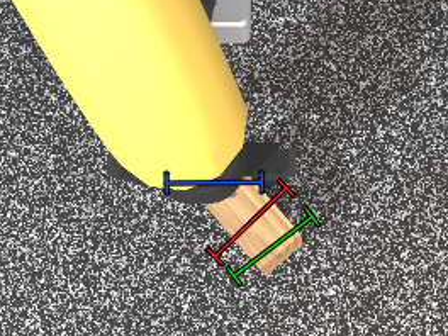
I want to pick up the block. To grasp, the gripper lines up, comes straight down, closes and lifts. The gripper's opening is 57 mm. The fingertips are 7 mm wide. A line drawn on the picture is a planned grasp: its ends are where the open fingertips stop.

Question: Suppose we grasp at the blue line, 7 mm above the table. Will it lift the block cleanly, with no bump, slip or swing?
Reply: No.
